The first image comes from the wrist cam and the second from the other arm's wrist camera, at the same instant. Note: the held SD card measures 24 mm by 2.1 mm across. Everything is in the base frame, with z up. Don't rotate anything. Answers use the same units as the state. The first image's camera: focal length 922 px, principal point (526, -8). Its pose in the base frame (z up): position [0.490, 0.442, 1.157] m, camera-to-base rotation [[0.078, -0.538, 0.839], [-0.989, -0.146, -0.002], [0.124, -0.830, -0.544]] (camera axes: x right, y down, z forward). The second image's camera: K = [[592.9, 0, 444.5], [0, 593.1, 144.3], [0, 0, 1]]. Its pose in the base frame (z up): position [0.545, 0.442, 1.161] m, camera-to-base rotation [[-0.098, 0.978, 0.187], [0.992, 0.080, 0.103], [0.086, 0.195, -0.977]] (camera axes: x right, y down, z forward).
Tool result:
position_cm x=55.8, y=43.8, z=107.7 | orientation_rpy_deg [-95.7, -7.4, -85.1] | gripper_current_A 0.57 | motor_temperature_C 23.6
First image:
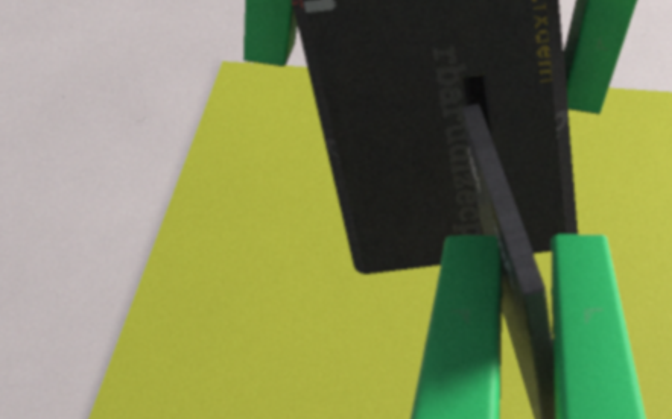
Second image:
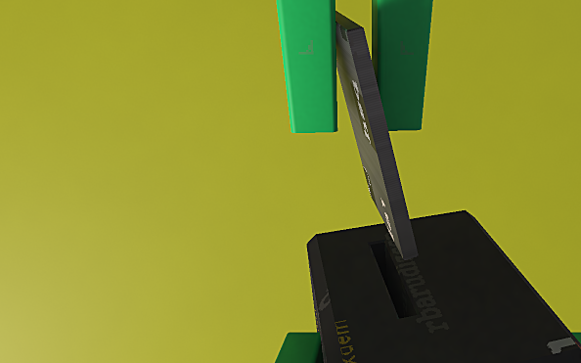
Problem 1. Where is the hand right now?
x=55.8, y=43.8, z=107.7
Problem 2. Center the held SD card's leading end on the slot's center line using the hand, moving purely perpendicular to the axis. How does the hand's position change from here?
x=0.0, y=-0.1, z=-0.3
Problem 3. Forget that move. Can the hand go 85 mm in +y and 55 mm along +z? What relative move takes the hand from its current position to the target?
x=0.0, y=8.5, z=5.5
